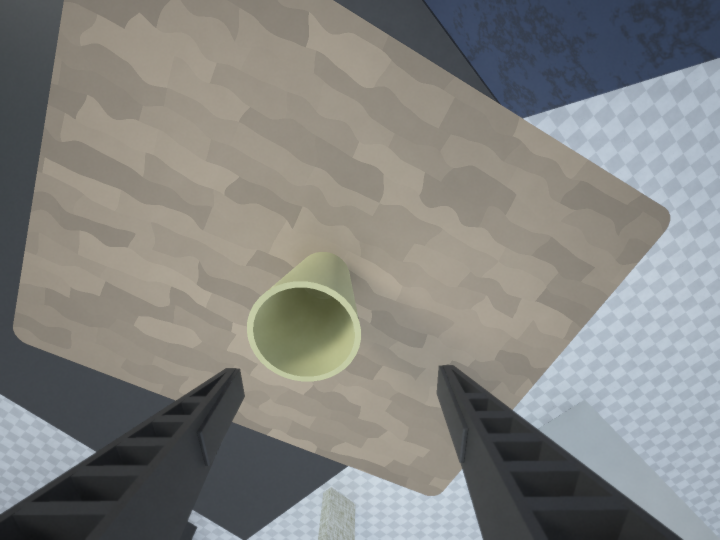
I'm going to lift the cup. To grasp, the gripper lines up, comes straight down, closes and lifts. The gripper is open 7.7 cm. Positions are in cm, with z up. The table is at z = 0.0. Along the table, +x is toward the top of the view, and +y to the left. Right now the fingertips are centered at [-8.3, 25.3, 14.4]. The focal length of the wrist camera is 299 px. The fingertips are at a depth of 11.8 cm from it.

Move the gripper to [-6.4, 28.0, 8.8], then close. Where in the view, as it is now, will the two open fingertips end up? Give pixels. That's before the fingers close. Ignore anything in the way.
[227, 285] and [365, 283]

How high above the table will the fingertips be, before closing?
8.8 cm

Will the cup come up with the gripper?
No.

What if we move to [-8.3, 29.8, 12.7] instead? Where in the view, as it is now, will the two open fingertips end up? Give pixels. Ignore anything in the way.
[158, 355] and [328, 352]

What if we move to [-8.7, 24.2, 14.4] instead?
[270, 389] and [461, 387]

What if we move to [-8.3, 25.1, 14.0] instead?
[249, 375] and [438, 373]

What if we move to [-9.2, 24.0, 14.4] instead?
[276, 400] and [466, 398]

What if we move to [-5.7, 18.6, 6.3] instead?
[392, 259] and [516, 257]

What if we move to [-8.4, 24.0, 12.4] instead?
[287, 354] and [453, 351]

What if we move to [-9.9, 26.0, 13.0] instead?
[243, 390] and [411, 388]

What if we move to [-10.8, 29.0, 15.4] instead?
[146, 450] and [342, 448]
